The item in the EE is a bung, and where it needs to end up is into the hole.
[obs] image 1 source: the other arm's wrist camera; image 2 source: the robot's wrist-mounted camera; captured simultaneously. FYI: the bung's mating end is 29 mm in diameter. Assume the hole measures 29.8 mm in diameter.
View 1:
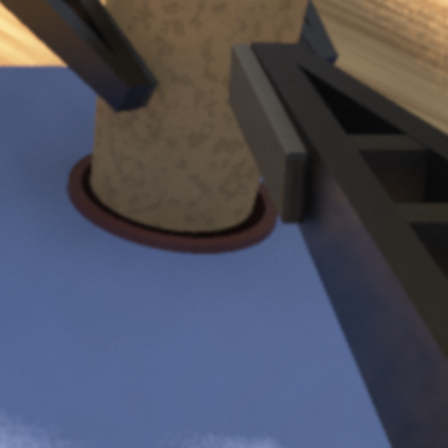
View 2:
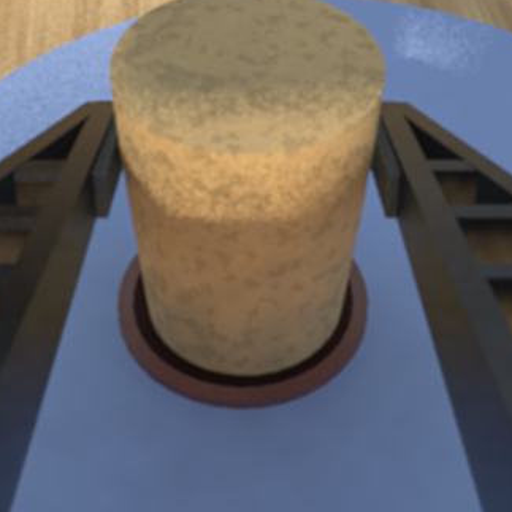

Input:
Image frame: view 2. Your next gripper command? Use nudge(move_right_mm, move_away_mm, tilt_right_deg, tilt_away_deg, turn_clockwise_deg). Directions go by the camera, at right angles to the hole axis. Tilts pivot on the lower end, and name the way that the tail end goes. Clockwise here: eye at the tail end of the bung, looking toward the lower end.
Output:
nudge(-0.3, 0.1, 0, 0, 0)

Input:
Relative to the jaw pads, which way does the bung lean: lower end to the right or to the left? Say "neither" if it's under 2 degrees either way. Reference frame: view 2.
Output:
neither

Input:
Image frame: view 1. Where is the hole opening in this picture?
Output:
(173, 192)

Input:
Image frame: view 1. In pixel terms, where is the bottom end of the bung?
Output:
(171, 191)

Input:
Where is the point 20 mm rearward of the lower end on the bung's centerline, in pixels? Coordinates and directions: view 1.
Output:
(191, 77)

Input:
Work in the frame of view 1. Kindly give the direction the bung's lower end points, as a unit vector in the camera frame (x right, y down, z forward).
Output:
[-0.11, 0.91, 0.40]

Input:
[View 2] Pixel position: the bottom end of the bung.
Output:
(245, 295)

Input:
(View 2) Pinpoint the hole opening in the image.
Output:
(243, 295)

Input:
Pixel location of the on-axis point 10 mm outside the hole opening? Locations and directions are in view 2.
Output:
(243, 244)

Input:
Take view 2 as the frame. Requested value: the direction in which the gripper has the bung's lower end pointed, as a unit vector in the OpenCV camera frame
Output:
[-0.02, 0.77, 0.64]

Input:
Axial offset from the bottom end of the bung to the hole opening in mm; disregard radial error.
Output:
0.2 mm

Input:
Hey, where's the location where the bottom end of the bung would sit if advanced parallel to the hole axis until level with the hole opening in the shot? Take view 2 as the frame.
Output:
(245, 296)

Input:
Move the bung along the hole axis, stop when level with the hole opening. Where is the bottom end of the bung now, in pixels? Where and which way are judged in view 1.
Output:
(171, 192)
